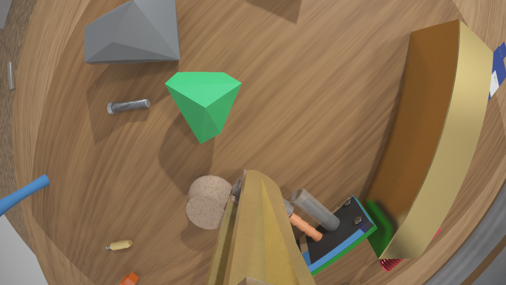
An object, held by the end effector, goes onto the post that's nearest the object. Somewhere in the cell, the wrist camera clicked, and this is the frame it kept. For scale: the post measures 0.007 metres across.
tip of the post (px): (289, 215)
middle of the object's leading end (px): (288, 210)
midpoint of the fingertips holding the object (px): (254, 186)
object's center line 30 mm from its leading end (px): (247, 190)
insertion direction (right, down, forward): [0.75, 0.65, 0.13]
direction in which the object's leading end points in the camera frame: [0.84, 0.50, 0.22]
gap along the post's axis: 3.0 mm
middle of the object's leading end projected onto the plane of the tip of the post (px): (291, 213)
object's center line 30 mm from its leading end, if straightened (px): (252, 181)

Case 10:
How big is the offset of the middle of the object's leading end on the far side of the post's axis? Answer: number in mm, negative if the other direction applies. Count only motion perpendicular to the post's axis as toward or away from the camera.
-0.7

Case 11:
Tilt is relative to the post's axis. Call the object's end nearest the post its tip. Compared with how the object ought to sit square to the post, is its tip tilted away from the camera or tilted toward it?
Away from the camera

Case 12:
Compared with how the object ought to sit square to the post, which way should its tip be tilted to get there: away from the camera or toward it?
Toward it
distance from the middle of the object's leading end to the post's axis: 2.0 mm
